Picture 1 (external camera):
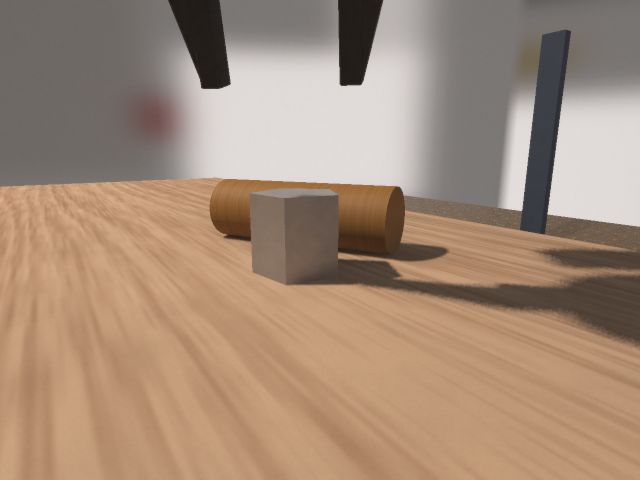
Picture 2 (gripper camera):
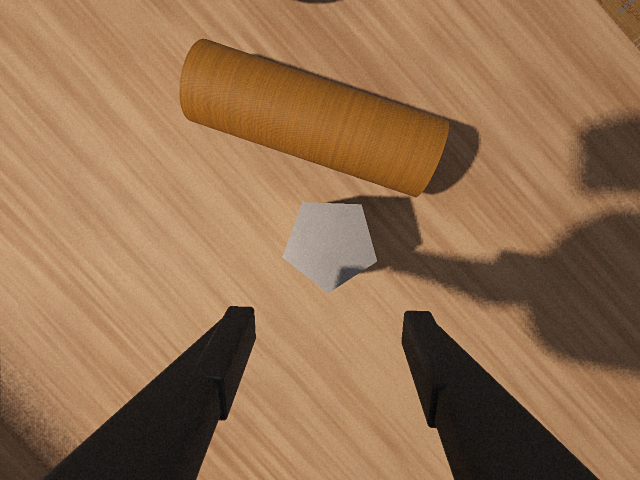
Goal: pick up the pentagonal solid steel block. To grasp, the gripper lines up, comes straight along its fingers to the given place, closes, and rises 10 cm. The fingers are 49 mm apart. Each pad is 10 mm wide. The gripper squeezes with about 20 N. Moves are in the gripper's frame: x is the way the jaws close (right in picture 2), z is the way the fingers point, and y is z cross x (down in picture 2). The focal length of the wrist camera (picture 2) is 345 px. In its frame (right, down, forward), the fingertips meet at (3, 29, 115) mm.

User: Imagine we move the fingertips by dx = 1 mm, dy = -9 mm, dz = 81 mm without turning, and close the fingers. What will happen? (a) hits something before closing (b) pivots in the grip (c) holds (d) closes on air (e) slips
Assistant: c

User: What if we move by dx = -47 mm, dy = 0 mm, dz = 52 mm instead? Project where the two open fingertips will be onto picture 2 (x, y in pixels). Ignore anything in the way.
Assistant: (182, 263) and (283, 265)
